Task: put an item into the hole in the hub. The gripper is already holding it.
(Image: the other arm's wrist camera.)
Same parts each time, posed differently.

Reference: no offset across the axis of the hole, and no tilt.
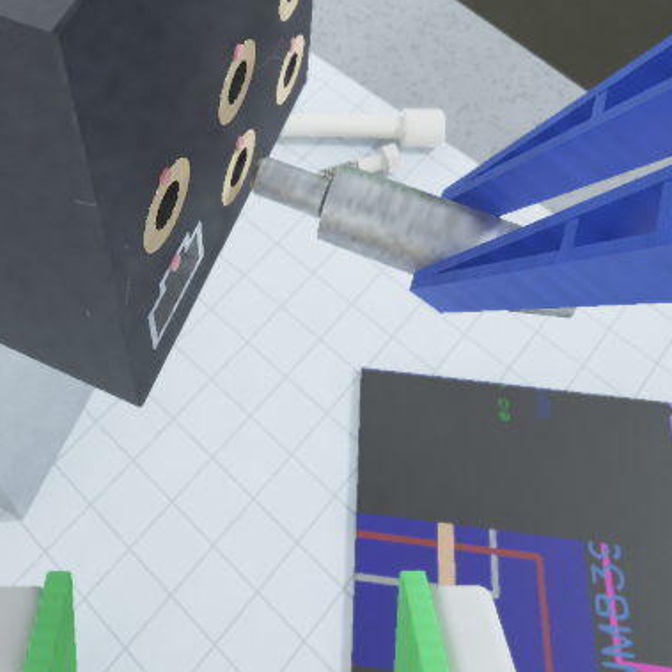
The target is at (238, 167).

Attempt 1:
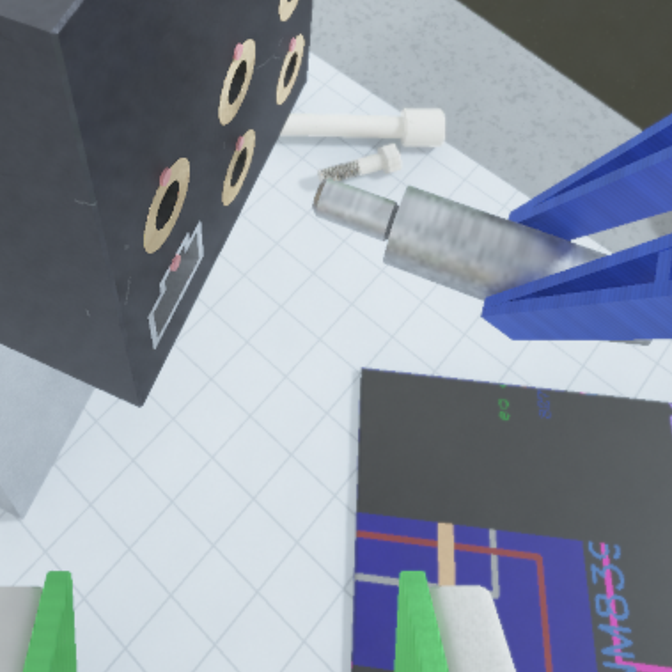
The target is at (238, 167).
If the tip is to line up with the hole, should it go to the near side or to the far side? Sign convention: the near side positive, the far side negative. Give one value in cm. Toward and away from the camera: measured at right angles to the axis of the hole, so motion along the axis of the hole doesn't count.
-0.01

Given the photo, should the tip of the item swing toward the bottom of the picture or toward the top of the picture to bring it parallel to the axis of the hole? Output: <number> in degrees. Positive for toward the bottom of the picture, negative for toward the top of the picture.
0

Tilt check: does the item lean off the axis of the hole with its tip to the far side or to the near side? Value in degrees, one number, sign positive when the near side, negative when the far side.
0
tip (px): (317, 195)

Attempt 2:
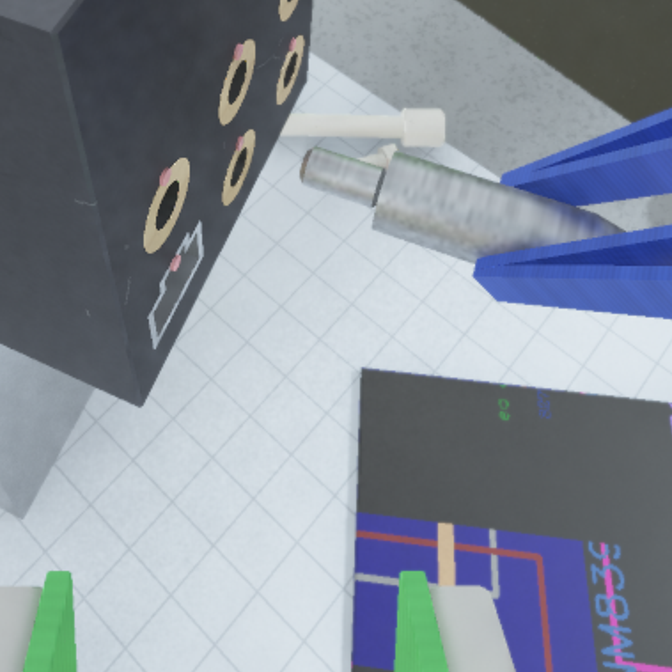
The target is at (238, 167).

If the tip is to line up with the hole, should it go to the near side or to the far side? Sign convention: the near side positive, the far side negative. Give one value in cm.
-0.22

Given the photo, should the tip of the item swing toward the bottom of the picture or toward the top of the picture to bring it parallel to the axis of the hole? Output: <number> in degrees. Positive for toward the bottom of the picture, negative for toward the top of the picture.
-2

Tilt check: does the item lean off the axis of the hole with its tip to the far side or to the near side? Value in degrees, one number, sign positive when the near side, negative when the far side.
1
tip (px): (303, 163)

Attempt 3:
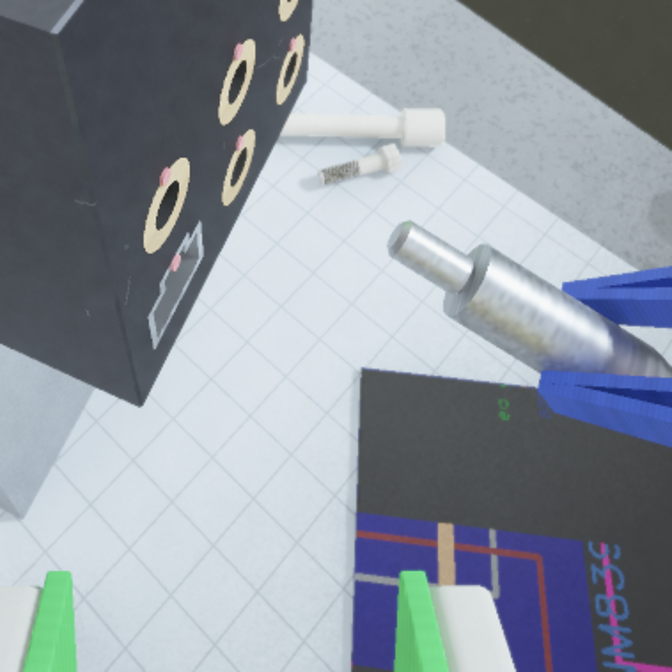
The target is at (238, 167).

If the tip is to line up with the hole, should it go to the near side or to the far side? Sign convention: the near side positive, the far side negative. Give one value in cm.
-0.05

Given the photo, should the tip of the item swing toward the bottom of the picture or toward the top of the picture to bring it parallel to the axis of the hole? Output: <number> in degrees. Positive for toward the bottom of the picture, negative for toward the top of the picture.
12

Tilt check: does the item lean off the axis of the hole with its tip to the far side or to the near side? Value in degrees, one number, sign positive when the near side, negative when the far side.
18
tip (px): (394, 235)

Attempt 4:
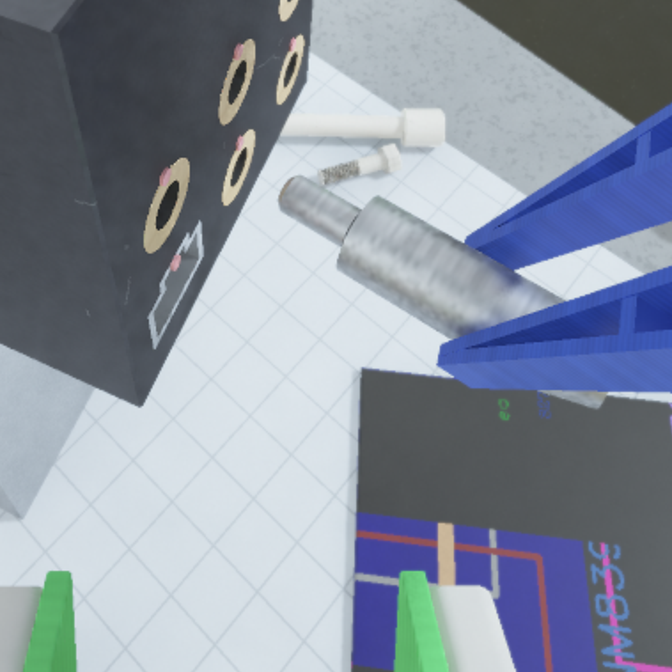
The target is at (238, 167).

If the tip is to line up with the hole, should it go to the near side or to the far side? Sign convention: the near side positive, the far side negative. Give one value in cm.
-0.47

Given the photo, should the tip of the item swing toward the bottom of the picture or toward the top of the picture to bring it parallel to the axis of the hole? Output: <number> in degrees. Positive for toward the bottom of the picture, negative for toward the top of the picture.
10

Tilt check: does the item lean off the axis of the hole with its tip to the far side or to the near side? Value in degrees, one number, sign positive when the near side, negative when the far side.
-7
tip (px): (285, 190)

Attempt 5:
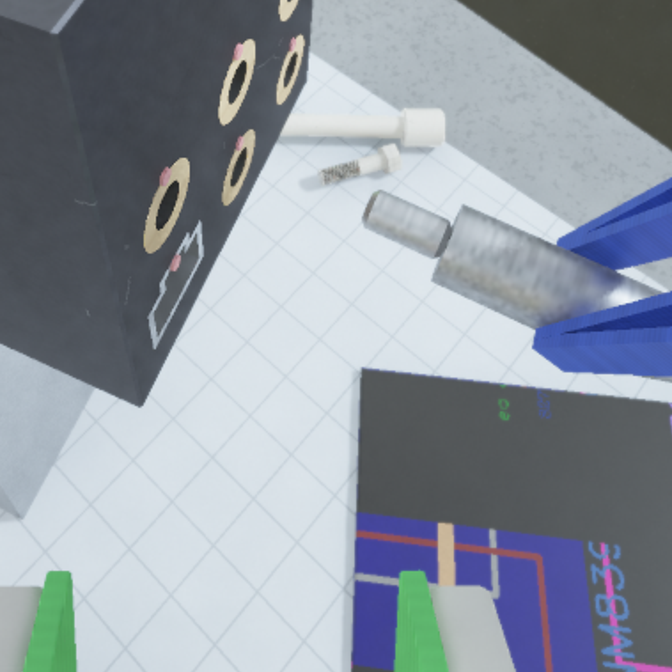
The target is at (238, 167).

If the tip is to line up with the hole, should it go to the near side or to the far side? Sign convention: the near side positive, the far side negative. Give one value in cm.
-0.16

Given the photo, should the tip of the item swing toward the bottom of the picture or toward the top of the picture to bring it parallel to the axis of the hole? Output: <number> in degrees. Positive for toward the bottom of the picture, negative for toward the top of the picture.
5

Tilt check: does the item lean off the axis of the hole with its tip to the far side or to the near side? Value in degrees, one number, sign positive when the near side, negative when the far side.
3
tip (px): (366, 206)

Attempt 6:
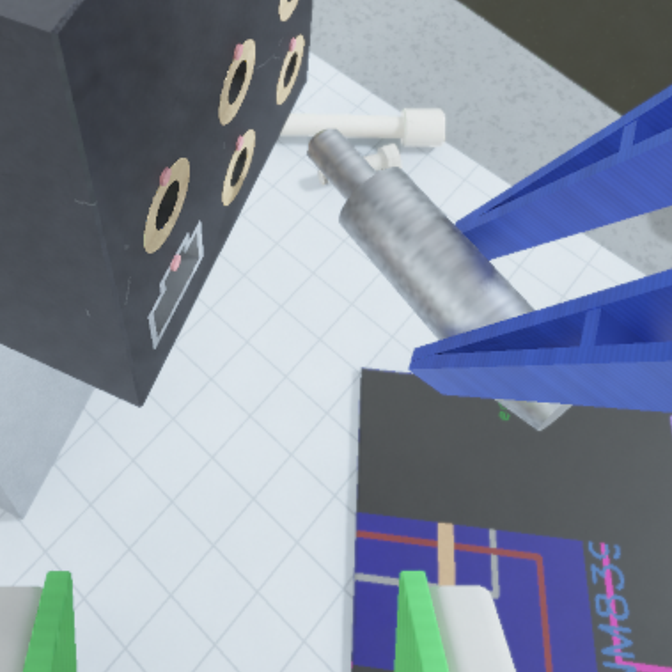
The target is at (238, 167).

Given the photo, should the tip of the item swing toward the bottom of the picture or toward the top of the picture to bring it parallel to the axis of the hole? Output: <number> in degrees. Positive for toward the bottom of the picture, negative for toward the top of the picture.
27

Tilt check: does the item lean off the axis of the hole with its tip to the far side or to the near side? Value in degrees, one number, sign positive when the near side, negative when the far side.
-19
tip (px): (319, 139)

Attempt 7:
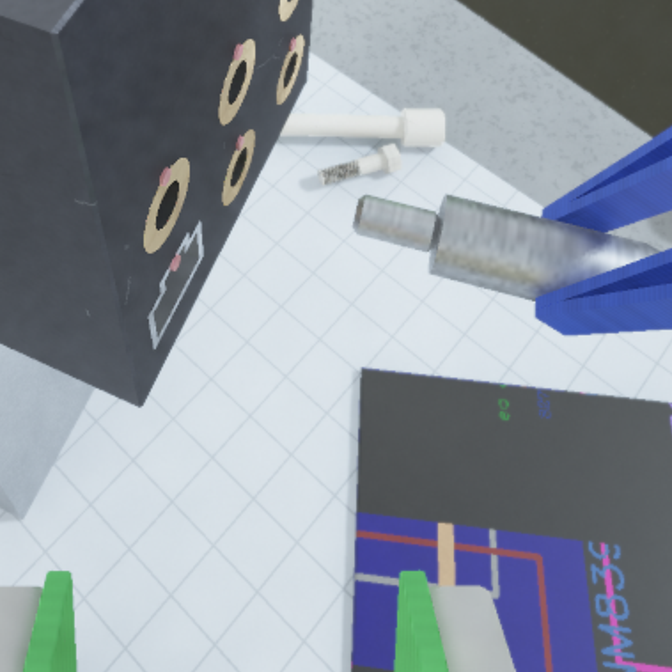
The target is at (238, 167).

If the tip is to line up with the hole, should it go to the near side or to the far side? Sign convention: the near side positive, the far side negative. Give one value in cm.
0.10

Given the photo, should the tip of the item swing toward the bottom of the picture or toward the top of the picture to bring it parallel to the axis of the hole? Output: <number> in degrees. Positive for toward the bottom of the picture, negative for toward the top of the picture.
-6

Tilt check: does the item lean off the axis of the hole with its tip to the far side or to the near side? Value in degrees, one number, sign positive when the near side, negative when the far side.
6
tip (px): (355, 212)
